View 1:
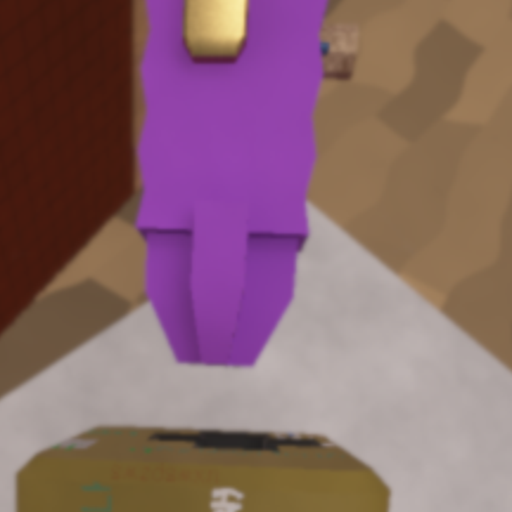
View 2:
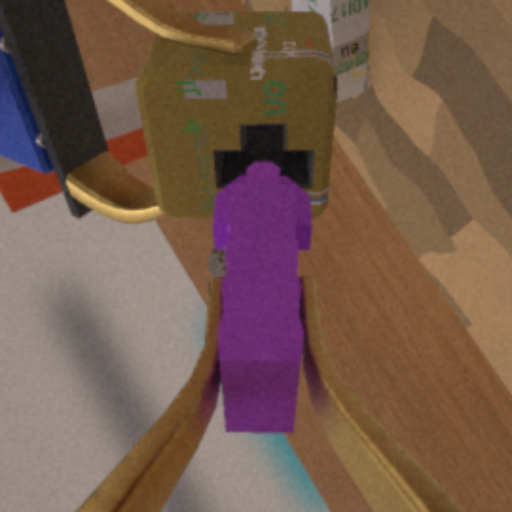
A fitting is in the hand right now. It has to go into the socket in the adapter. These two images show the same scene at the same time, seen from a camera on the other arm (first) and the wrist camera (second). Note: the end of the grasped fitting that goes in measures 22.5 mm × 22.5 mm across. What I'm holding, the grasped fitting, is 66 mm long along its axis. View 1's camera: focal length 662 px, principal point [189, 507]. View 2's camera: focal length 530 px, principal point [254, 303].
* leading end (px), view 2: [263, 182]
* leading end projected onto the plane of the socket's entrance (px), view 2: [264, 158]
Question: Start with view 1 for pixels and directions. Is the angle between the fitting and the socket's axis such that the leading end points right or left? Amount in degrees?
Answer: left, 1°
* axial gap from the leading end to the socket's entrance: 12 mm
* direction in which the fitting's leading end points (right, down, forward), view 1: [-0.05, 0.98, 0.20]
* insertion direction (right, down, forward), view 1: [-0.04, 0.98, 0.21]
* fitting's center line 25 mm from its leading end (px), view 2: [262, 246]
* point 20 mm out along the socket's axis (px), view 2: [262, 213]
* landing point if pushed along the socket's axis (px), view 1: [212, 438]
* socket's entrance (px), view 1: [235, 439]
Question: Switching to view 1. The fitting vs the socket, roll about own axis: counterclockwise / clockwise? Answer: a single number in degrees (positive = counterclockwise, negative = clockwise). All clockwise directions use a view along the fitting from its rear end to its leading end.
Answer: -1
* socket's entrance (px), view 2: [263, 169]
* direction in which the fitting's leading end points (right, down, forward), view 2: [0.02, -0.73, 0.68]
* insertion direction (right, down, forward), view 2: [0.03, -0.72, 0.69]
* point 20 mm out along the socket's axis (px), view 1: [241, 313]
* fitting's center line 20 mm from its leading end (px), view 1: [223, 233]
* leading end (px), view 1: [215, 365]
